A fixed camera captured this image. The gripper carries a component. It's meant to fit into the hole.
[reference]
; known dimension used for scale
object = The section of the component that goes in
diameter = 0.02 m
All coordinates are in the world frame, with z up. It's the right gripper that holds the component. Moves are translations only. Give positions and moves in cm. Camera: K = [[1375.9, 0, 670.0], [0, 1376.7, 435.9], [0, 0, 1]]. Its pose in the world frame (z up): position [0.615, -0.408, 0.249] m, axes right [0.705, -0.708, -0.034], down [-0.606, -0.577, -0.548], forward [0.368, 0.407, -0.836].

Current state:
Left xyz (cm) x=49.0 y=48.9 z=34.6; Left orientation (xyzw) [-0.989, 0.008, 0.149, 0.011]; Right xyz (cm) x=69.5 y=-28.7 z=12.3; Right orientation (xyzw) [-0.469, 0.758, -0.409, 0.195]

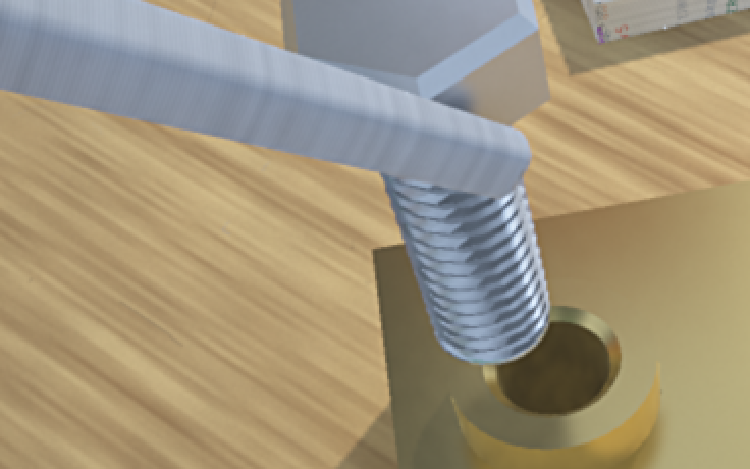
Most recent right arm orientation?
[-0.469, 0.758, -0.409, 0.195]

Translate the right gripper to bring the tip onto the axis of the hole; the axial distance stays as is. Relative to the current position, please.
x=0.8 y=-0.4 z=0.0

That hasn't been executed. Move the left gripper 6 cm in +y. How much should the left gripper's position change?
x=0.0 y=6.0 z=0.0
